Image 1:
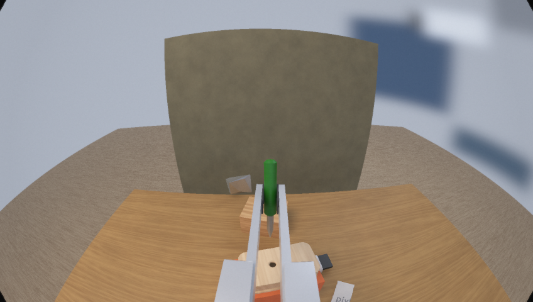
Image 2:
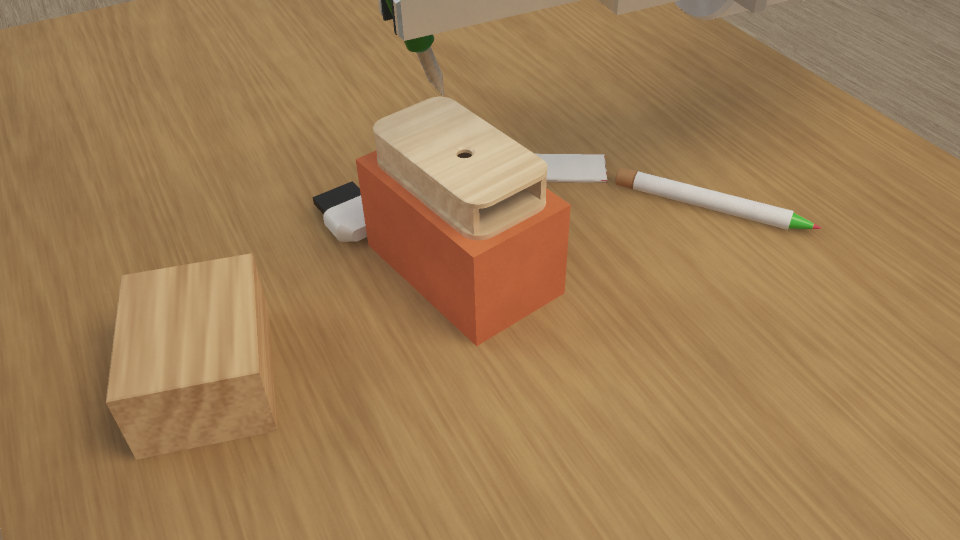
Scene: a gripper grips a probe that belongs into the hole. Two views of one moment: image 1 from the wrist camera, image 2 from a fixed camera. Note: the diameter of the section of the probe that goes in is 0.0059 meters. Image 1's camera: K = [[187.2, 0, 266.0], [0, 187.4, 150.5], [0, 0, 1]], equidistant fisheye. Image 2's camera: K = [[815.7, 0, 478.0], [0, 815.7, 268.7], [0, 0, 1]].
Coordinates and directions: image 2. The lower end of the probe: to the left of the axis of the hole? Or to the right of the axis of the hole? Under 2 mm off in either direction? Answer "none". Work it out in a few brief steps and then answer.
Tip at (442, 95), hole at (464, 152)
Gap along the axis ≈ 31.8 mm
Pushed straight in, it lands at (446, 162)
Its miss has a component of 18.1 px left
Scale that way ≈ 2.37 px/mm
Offset = 18.1 / 2.37 = 7.6 mm
Answer: Left

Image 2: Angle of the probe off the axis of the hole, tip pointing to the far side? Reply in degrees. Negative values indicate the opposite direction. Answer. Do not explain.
8

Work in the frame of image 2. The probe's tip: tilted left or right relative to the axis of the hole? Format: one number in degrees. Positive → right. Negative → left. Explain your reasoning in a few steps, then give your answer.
Tip at (442, 95)
20 mm back along its center line: (425, 54)
If it were straight, that would be at (440, 48)
The difference has a component of 14.9 px left
At about 2.67 px/mm, that's 14.9 / 2.67 = 5.6 mm
Its rear end leans asin(5.6 / 20) = 16° that way, so its tip points right
Answer: 16

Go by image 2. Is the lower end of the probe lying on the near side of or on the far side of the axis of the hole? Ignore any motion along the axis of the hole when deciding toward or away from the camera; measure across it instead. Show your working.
Image 2: tip at (442, 95), hole at (464, 152)
Image 1: tip at (270, 237), hole at (272, 263)
Let g be the gap along the axis, d the offset away from image 2's camera, and s the offset to the right in image 2
s ≈ -7.6 mm
In image 2 it looks 22.4 mm out along the axis: 0.82 g + 0.57 d + 0.01 s = 22.4
In image 1 it looks -3.7 mm across the axis (right is positive): 0.95 d - 0.33 s = -3.7
Solving: g = 32.0 mm, d = -6.5 mm
Answer: Near side
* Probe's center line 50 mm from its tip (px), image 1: (270, 186)
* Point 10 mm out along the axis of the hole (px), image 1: (273, 258)
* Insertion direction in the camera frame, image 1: [-0.01, 0.92, 0.39]
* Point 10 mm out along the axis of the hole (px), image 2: (463, 132)
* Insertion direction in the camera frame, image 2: [0.02, 0.73, 0.68]
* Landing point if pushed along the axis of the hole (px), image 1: (269, 256)

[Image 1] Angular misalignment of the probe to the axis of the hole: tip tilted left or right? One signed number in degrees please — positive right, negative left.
1

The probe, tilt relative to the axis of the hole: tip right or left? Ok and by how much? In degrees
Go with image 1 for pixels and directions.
Right, 1°

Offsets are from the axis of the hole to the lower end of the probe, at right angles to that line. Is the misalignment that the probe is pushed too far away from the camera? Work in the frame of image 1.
Yes
